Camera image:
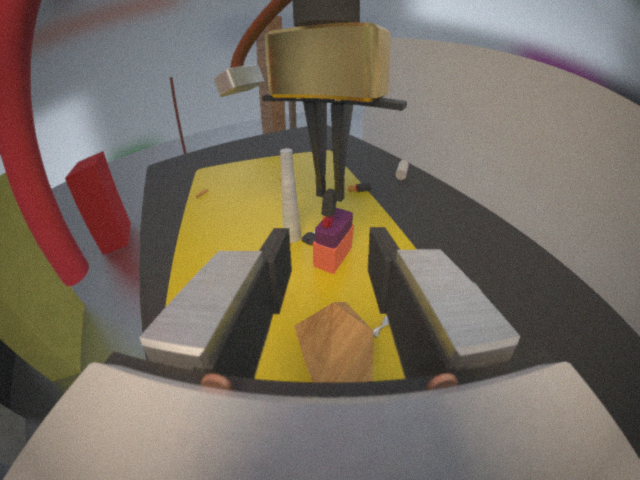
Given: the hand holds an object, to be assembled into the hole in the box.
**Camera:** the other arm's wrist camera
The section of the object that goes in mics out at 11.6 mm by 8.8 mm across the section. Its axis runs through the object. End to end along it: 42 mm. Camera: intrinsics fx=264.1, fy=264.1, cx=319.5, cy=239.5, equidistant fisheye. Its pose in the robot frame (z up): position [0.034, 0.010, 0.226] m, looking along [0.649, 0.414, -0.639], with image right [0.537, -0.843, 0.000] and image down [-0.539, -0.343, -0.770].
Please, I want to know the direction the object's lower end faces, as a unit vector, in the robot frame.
[-0.03, 0.07, -1.00]
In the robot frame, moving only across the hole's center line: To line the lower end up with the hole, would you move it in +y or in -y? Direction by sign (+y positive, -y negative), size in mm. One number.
0.8
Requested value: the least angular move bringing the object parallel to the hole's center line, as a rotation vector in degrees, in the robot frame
[-4, -1, 0]
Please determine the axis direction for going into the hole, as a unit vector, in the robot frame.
[0.00, 0.00, -1.00]
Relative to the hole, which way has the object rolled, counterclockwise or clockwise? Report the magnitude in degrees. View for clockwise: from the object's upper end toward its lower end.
Can't tell exactly from this view: probably between 11° clockwise and 26° counterclockwise. A closer look or another angle would help.
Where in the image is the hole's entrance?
(327, 225)
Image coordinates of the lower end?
(326, 224)
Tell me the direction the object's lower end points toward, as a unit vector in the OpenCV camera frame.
[-0.08, 0.76, 0.65]
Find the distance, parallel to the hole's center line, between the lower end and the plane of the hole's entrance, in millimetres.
1.8 mm
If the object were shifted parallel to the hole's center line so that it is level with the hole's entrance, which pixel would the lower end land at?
(326, 226)
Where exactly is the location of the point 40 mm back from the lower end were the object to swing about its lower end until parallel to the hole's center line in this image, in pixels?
(327, 192)
